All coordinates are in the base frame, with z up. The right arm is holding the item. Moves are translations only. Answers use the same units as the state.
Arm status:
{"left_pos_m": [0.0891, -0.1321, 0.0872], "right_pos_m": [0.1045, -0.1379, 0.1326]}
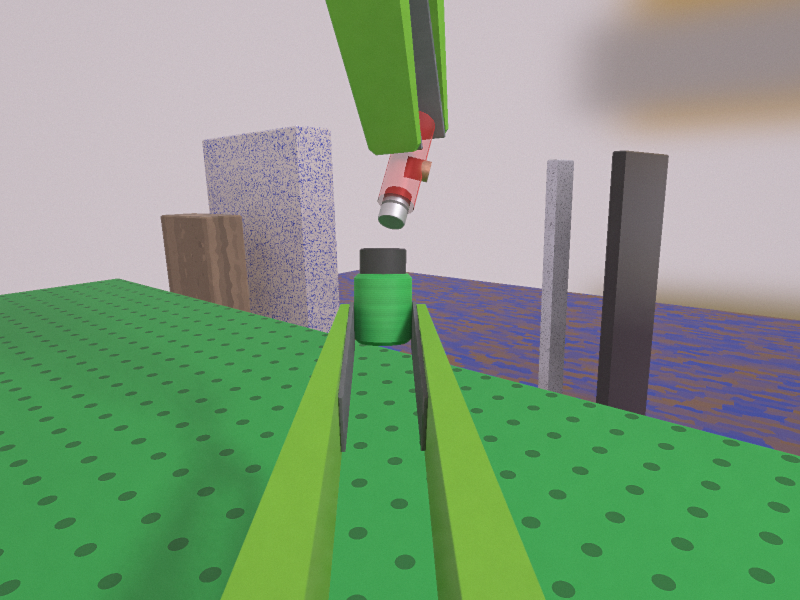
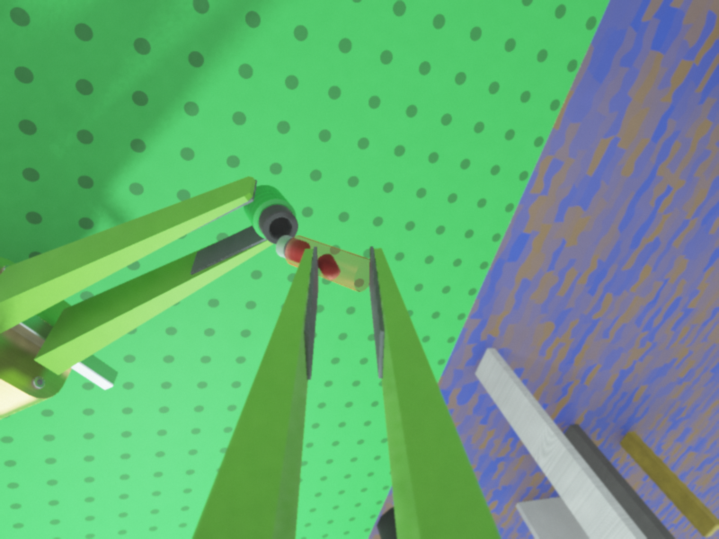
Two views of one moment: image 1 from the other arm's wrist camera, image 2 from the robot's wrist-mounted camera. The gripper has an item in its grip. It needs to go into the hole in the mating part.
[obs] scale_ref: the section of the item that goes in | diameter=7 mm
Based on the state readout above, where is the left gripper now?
[0.0891, -0.1321, 0.0872]
